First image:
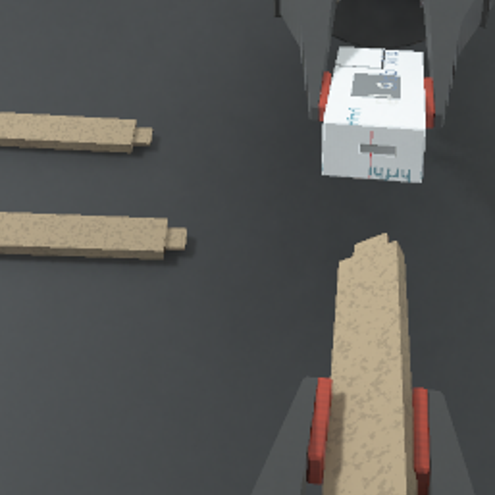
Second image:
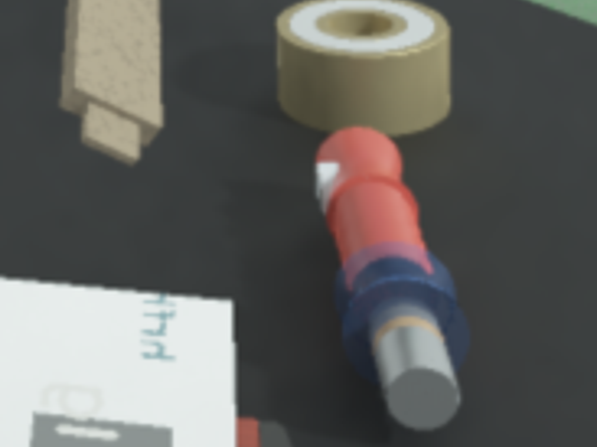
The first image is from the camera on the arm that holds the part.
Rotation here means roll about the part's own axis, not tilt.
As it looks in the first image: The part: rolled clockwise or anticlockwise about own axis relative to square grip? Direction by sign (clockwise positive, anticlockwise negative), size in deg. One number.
-27

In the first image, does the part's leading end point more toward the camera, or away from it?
Away
